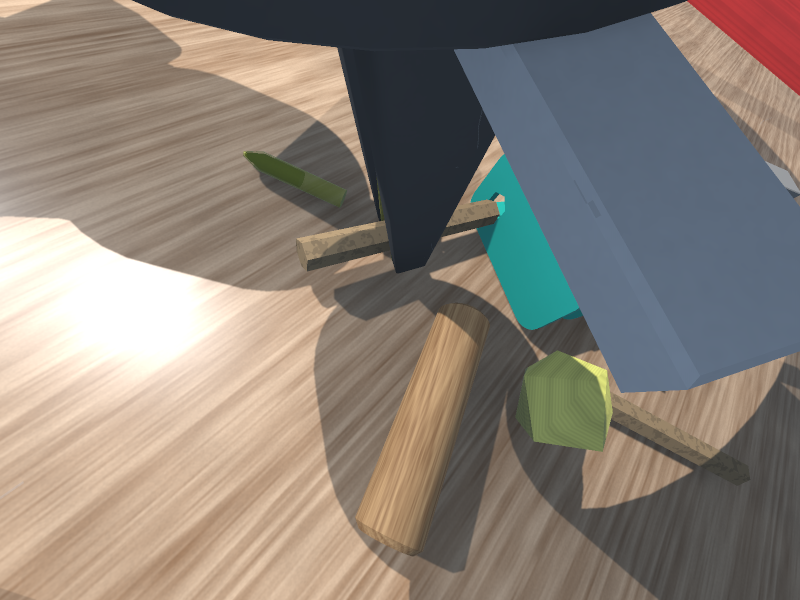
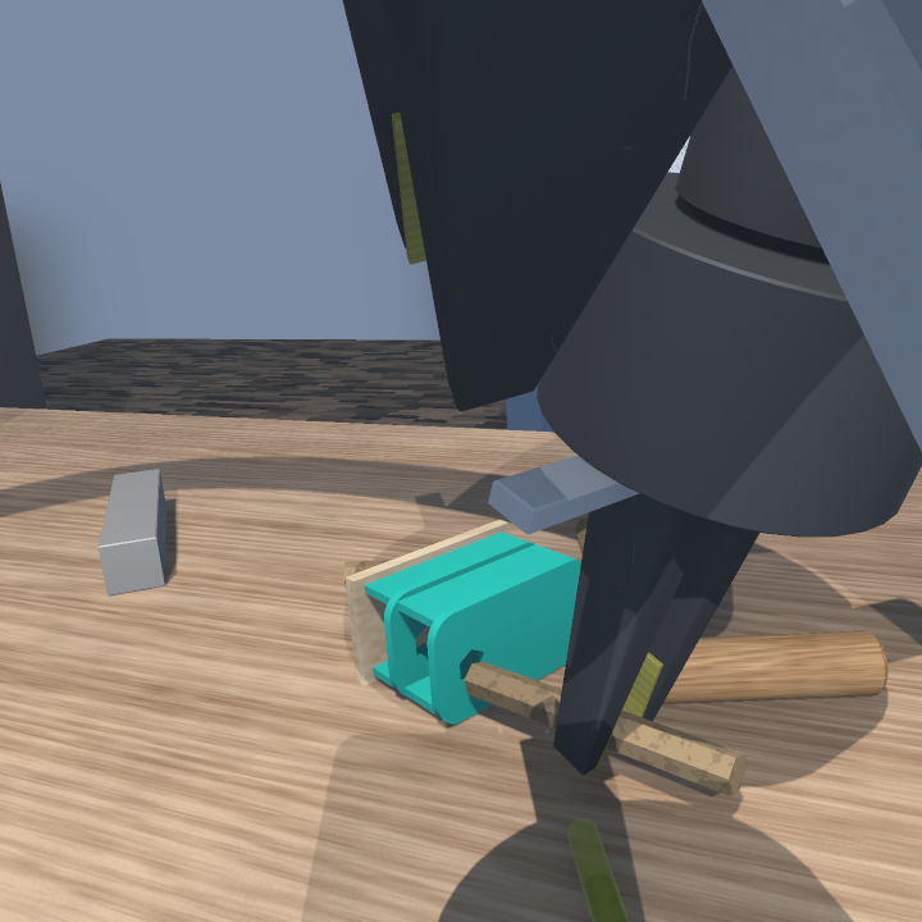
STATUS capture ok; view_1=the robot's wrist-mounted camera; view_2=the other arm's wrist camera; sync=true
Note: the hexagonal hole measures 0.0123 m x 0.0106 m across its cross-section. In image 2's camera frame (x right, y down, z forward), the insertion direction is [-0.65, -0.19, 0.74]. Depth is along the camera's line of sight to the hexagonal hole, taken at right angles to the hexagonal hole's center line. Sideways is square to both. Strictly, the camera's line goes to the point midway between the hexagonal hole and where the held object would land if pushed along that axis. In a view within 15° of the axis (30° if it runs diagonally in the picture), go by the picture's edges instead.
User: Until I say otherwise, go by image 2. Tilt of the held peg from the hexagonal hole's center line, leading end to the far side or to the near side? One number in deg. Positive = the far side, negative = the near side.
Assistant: -5
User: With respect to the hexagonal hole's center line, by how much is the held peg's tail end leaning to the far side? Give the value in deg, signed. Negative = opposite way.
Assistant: 5
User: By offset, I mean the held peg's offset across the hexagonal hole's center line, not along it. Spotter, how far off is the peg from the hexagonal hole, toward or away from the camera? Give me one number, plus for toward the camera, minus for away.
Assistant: -2.9 mm
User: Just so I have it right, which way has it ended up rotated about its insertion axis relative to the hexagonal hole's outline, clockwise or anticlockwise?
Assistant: Anticlockwise
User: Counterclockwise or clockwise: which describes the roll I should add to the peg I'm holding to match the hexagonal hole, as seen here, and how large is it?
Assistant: Clockwise, 11°.
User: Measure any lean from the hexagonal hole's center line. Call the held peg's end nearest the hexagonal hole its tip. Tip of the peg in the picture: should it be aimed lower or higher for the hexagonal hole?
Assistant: higher
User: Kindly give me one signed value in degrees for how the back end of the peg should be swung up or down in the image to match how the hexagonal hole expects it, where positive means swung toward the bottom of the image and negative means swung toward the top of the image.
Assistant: +7°
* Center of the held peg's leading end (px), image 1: (490, 211)
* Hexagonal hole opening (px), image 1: (496, 205)
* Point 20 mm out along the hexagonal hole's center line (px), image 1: (459, 208)
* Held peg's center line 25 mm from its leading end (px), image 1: (448, 221)
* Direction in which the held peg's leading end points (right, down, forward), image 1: [0.84, -0.29, 0.46]
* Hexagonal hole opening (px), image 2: (472, 666)
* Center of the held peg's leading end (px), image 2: (475, 677)
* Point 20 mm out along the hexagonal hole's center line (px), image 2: (515, 689)
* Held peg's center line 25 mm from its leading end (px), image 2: (537, 700)
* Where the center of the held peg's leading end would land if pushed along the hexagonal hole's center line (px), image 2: (473, 676)
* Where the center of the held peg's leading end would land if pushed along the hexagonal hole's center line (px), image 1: (491, 211)
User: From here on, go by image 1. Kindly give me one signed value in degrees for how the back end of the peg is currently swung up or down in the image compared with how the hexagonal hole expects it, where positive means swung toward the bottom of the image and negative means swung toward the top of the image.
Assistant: +6°
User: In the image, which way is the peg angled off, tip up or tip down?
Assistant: Tip up
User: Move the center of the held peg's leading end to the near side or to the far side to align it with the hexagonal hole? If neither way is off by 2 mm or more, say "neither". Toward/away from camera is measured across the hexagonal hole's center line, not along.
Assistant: Near side
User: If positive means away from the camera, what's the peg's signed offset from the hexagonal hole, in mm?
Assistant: +3.2 mm
